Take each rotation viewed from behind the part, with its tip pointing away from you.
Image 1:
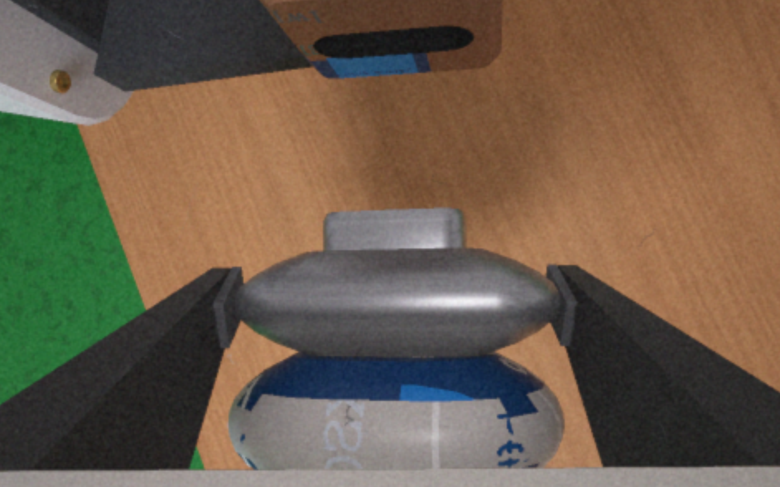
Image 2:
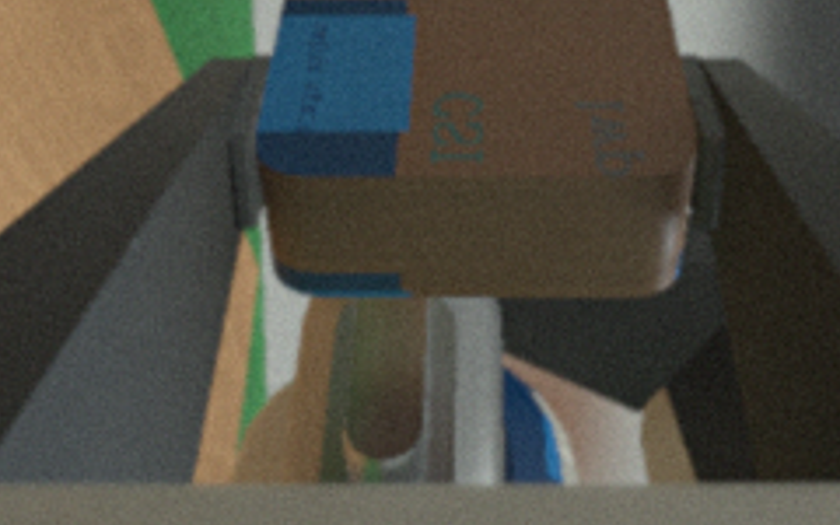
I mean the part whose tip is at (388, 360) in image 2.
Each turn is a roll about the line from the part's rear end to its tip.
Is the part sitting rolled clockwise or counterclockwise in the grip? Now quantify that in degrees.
counterclockwise, 9.5°
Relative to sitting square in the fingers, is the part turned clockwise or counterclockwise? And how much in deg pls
counterclockwise, 9.5°
